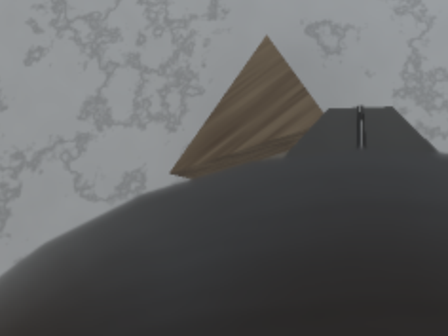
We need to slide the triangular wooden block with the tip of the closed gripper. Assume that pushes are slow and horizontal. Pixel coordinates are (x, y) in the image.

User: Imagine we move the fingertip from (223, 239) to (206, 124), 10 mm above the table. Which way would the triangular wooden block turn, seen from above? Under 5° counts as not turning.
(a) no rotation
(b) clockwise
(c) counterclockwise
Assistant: b
